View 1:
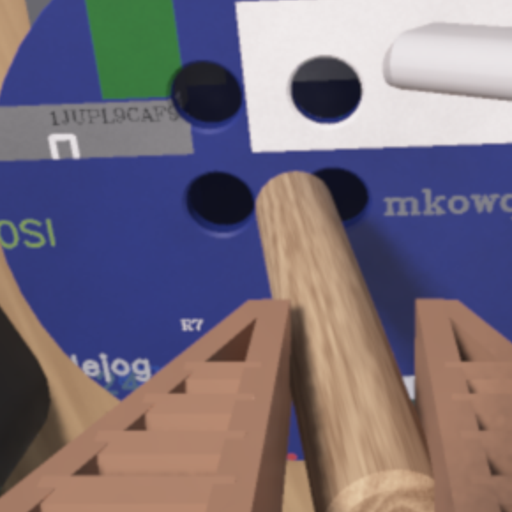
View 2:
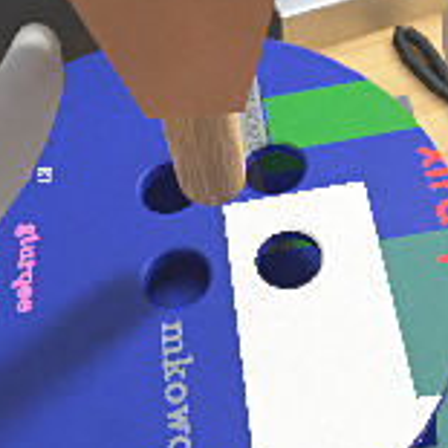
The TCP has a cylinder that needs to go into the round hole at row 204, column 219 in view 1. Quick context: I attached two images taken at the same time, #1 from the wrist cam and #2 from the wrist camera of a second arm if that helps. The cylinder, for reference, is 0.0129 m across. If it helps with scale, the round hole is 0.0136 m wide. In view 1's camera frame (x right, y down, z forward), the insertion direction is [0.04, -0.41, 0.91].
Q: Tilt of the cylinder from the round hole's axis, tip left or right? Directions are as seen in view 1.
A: Left
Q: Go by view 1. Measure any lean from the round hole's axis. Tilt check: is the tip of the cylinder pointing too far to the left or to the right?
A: left
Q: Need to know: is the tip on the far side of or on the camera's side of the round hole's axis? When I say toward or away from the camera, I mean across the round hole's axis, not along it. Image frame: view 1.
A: Camera's side
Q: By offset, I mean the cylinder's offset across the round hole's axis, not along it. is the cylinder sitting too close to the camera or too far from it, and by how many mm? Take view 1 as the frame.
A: too close to the camera, 17.8 mm
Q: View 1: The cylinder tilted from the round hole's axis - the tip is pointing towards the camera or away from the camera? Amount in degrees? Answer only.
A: 7.9° away
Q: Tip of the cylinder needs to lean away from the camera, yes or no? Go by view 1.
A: No
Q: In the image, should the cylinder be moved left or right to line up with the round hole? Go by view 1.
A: Left
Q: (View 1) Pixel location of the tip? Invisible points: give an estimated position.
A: (293, 204)
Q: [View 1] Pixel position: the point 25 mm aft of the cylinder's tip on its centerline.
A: (313, 272)
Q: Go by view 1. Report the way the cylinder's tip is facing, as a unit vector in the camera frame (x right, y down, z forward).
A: [-0.17, -0.33, 0.93]
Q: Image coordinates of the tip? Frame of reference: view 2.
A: (212, 176)
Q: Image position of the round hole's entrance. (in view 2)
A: (169, 185)
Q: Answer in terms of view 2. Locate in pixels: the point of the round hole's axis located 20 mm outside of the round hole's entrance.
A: (149, 128)
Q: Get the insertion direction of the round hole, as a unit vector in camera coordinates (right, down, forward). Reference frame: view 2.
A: [0.20, 0.69, 0.69]
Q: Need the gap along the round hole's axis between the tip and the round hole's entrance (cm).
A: 2.43
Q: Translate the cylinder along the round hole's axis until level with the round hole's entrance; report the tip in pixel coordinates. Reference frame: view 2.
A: (233, 247)
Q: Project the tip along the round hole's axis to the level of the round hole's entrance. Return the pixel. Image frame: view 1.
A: (306, 145)
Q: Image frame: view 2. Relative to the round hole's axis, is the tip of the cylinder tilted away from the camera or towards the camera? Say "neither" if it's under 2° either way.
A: Away
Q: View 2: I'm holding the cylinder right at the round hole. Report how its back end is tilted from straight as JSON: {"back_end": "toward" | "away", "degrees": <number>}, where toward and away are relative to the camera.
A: {"back_end": "toward", "degrees": 13.1}
